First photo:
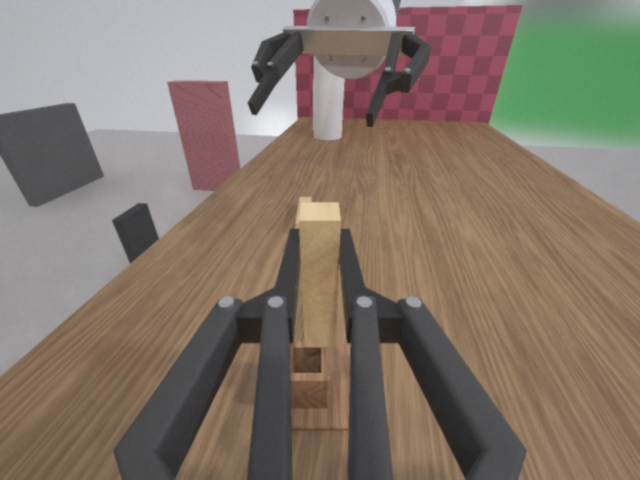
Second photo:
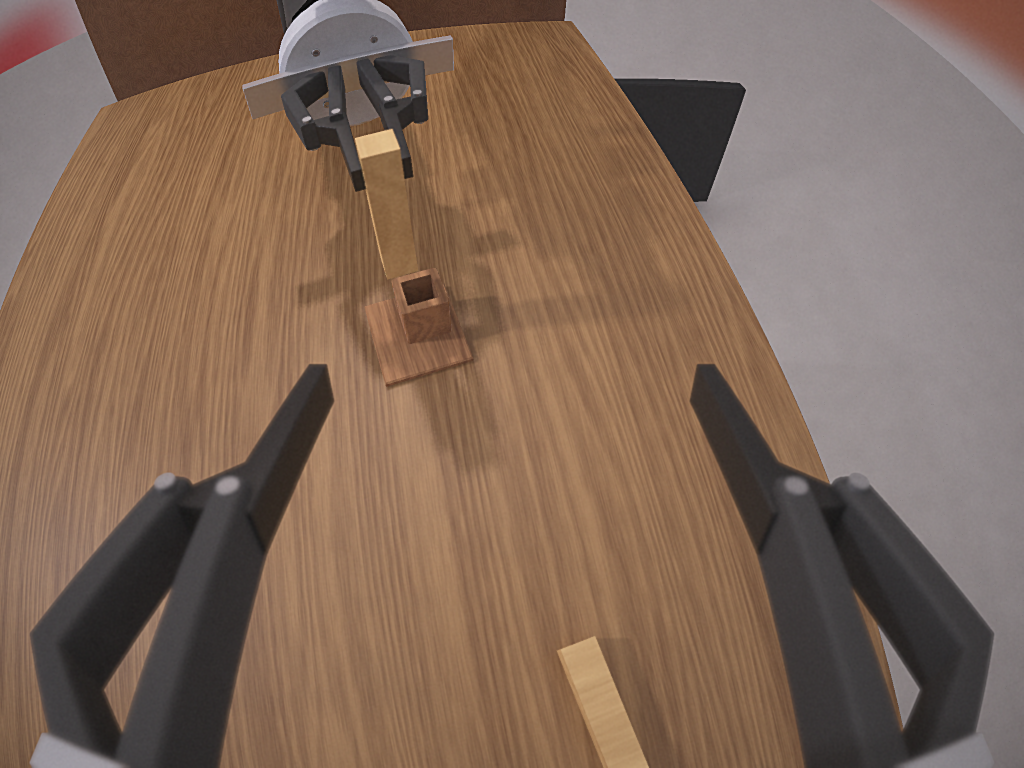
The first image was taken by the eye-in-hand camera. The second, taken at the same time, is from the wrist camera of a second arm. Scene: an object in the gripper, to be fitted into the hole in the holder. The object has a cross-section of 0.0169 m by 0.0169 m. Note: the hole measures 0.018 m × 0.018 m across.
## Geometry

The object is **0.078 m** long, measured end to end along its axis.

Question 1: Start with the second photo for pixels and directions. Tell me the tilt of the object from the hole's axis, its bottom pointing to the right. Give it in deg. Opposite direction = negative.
0
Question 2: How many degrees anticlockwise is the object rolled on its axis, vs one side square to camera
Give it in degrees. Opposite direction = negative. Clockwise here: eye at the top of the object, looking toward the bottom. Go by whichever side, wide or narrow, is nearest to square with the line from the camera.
5
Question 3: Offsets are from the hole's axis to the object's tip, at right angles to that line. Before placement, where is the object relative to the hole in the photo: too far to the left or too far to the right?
It's too far to the left.
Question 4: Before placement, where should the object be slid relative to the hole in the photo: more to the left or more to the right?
It should be slid more to the right.
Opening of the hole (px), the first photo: (306,359)
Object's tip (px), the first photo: (320,334)
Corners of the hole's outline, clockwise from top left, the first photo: (293,347), (321,347), (321,372), (290,372)
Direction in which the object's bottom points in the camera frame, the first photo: [0.00, 0.85, 0.53]
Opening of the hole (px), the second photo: (419,289)
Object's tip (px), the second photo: (399,264)
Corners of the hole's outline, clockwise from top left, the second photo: (400,282), (430,274), (438,297), (407,305)
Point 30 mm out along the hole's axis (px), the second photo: (413,253)
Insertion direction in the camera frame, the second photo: [-0.03, 0.50, 0.87]
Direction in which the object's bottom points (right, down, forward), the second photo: [-0.03, 0.50, 0.87]
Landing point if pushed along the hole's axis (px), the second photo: (404,292)
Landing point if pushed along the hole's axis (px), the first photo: (320,360)
